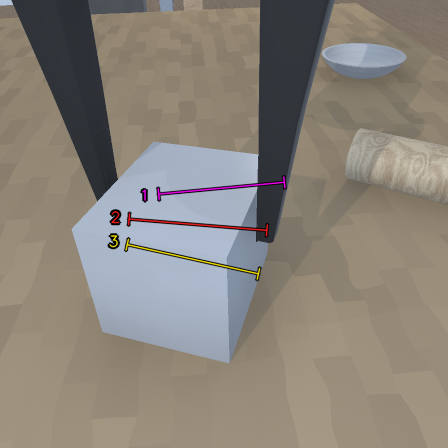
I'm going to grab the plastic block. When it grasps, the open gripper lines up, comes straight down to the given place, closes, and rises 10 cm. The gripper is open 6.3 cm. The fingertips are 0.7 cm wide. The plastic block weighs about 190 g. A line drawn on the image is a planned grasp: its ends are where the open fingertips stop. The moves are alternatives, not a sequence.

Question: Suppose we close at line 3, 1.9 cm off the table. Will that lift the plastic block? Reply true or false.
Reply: true

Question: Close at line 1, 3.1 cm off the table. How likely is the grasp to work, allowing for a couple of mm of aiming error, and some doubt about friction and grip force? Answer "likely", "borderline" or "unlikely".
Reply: unlikely
